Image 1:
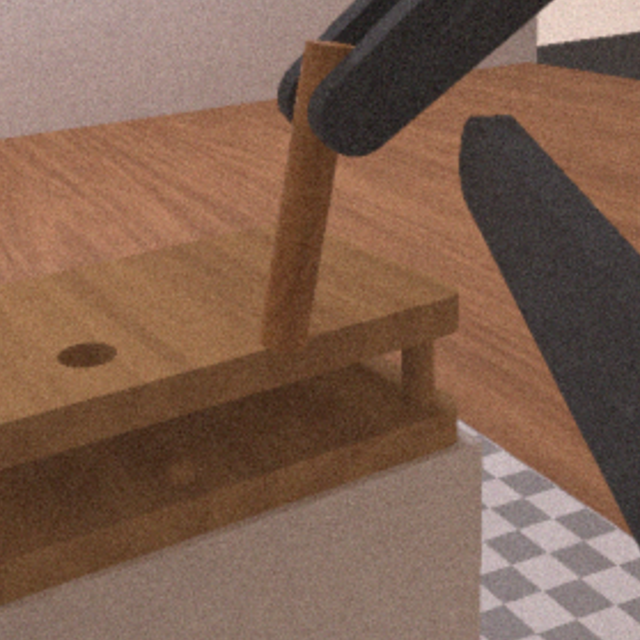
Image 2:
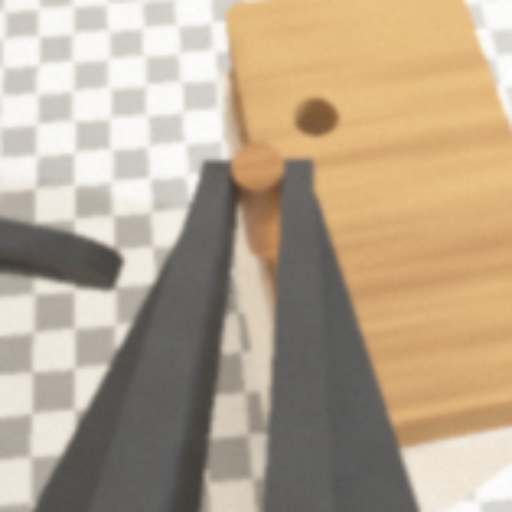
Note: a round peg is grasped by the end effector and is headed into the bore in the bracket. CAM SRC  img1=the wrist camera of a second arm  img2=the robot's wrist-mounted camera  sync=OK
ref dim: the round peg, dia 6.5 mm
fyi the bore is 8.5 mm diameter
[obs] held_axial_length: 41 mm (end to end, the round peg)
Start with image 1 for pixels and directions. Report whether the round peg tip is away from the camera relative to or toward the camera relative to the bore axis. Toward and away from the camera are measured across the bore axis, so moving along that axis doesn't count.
Toward
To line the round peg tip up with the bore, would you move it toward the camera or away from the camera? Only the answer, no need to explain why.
Away
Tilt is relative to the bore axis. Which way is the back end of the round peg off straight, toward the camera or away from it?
Away from the camera, by 2°.
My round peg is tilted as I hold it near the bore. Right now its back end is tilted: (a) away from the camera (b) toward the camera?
a
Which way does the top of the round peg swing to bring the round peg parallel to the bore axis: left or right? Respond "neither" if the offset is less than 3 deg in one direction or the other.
Left
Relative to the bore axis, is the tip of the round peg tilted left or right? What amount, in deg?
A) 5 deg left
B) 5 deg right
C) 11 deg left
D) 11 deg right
C
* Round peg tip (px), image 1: (282, 343)
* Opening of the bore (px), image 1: (86, 354)
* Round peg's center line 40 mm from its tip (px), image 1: (329, 50)
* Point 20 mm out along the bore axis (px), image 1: (73, 218)
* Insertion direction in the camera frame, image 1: [0.08, 0.96, 0.27]
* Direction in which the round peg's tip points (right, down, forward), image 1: [-0.12, 0.96, 0.24]
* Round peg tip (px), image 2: (265, 240)
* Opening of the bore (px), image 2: (315, 117)
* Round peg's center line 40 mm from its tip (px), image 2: (257, 167)
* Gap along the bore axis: 1 mm
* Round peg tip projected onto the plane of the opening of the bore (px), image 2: (265, 242)
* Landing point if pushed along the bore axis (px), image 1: (282, 348)
